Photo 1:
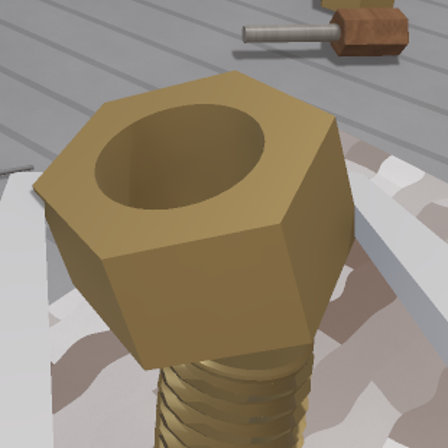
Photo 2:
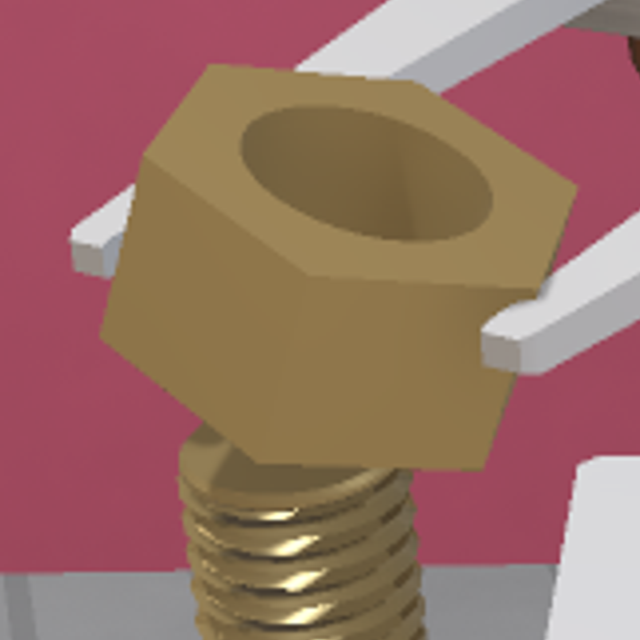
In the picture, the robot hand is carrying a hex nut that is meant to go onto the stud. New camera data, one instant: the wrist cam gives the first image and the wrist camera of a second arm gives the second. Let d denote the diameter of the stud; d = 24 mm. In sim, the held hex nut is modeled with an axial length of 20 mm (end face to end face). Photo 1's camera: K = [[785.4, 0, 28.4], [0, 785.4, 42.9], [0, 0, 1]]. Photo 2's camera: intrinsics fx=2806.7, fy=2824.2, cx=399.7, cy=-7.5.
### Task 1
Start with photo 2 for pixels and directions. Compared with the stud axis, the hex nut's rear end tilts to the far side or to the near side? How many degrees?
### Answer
near side, 8°
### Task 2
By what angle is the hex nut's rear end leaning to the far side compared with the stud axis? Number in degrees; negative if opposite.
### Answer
-8
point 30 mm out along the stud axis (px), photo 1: (254, 149)
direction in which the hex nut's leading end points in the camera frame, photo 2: [-0.24, 0.88, 0.40]
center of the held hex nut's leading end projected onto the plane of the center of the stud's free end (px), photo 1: (205, 319)
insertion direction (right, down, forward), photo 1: [0.00, 0.95, 0.31]
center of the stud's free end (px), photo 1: (237, 321)
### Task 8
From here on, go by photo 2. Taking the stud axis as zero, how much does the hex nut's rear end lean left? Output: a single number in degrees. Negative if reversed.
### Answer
-19
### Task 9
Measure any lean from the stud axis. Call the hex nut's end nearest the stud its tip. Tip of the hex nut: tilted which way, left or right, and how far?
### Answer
19° to the left
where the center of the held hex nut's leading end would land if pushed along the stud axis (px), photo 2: (328, 453)
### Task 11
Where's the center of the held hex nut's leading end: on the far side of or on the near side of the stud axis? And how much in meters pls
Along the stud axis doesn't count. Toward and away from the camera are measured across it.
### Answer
near side, 0.004 m
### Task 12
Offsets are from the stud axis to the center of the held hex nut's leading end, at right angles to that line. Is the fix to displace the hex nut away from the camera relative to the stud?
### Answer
Yes
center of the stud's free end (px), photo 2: (291, 441)
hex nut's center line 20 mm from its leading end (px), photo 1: (177, 154)
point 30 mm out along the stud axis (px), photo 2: (260, 162)
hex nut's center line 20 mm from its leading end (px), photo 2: (366, 174)
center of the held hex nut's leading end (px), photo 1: (210, 258)
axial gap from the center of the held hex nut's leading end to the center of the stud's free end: 0.011 m
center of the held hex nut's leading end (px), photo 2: (317, 350)
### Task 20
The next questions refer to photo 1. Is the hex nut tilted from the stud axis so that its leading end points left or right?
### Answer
right
